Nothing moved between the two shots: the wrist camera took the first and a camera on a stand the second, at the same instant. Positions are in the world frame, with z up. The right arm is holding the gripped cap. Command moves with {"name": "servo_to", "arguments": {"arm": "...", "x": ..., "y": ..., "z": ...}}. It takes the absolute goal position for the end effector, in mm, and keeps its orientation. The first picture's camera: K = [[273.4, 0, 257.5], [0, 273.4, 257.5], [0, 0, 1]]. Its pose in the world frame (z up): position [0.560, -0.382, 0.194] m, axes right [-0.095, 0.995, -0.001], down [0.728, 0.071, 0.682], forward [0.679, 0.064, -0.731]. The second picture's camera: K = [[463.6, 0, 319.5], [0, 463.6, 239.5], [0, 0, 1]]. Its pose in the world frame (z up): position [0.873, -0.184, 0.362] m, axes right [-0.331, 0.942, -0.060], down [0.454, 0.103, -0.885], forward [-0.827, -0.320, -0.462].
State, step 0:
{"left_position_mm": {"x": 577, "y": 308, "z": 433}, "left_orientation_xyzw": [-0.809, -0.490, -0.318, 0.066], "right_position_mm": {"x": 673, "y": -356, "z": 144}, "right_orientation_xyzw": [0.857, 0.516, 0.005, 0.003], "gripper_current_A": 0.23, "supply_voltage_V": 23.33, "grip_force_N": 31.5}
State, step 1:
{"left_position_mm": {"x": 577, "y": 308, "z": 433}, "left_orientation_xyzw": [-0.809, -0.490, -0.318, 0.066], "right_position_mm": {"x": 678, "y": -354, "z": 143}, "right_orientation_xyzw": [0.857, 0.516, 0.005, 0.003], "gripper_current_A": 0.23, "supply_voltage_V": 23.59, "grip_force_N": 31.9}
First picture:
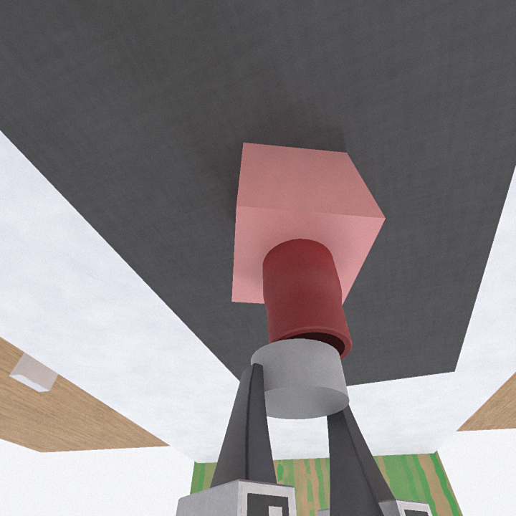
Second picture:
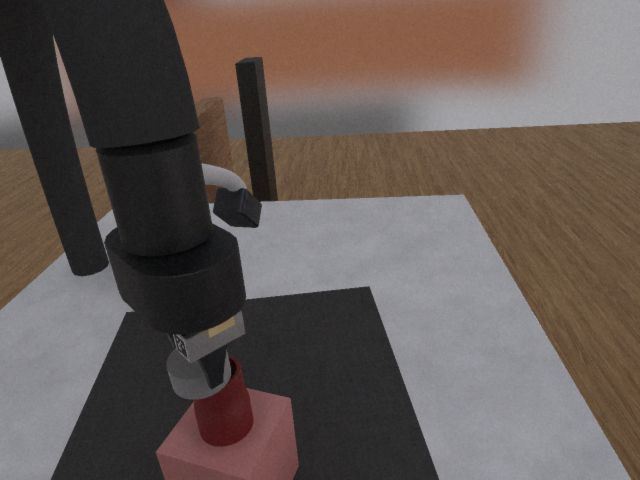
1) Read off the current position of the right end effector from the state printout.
{"x": 678, "y": -354, "z": 143}
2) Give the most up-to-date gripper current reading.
0.23 A
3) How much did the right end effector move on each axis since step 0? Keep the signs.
{"x": 5, "y": 2, "z": -1}
